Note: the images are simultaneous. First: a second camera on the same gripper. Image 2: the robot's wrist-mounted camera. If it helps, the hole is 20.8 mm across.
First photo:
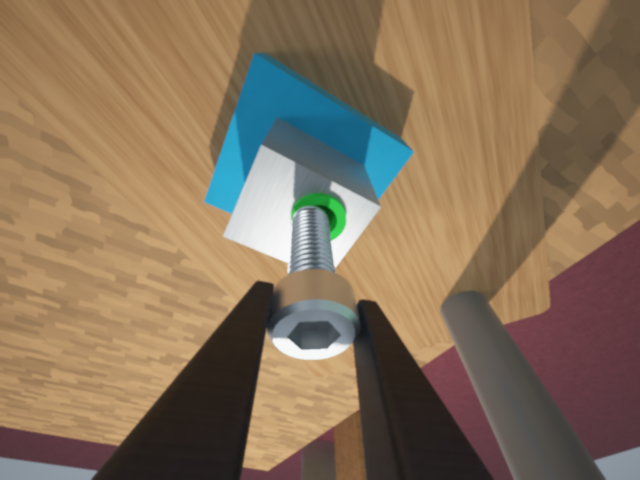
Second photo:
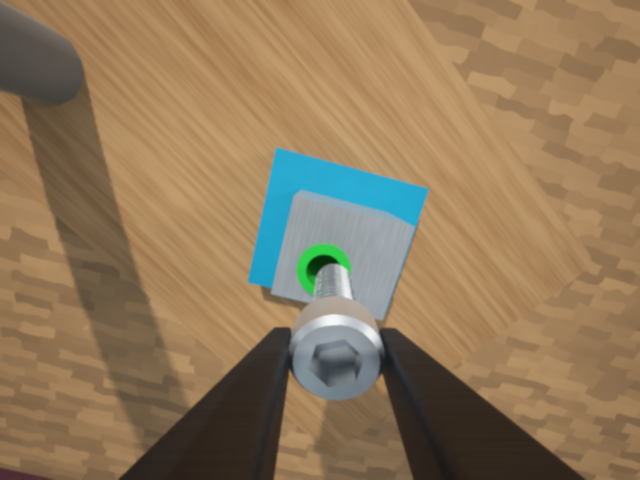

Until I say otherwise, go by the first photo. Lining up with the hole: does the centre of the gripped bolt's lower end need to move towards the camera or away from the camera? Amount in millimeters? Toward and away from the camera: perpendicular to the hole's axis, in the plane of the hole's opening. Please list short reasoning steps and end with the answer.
The first photo: tip at [310, 221], hole at [318, 221]
The second photo: tip at [333, 279], hole at [323, 271]
Let g be the gap along the axis, d the offset away from the first photo's camera, and s the offset to the right in the first photo
s ≈ -4.6 mm
In the first photo it looks -0.2 mm out along the axis: 0.52 g + 0.85 d + 0.02 s = -0.2
In the second photo it looks 4.8 mm out along the axis: 0.34 g - 0.92 d + 0.17 s = 4.8
Solving: g = 6.1 mm, d = -3.8 mm
Final answer: 3.8 mm away

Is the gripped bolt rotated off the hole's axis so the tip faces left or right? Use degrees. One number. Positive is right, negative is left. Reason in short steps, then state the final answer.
Tip at [310, 221]
50 mm back along its center line: [312, 290]
If it were straight, that would be at [307, 289]
The difference has a component of 4.7 px right
At about 2.59 px/mm, that's 4.7 / 2.59 = 1.8 mm
Its tail end leans asin(1.8 / 50) = 2° that way, so its tip points left
Final answer: -2

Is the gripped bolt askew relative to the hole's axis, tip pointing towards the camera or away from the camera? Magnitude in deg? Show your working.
Tip at [310, 221]
50 mm back along its center line: [312, 290]
If it were straight, that would be at [307, 289]
The difference has a component of 1.1 px away from the camera
At about 1.84 px/mm, that's 1.1 / 1.84 = 0.6 mm
Its tail end leans asin(0.6 / 50) = 1° that way, so its tip points towards the camera
Final answer: 1° towards
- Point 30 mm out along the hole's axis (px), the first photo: [318, 254]
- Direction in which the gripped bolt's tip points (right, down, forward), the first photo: [-0.05, -0.59, 0.81]
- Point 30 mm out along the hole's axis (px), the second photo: [324, 293]
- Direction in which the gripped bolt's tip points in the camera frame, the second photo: [0.04, -0.23, 0.97]
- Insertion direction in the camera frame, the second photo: [0.00, -0.23, 0.97]
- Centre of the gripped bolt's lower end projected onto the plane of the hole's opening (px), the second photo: [332, 275]
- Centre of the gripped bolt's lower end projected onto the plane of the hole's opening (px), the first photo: [310, 215]

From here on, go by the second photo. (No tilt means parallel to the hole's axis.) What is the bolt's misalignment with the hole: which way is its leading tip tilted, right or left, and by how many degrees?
Right, 2 degrees

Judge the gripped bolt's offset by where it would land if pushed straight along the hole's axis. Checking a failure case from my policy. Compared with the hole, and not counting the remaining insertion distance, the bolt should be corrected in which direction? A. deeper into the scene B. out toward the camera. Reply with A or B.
B
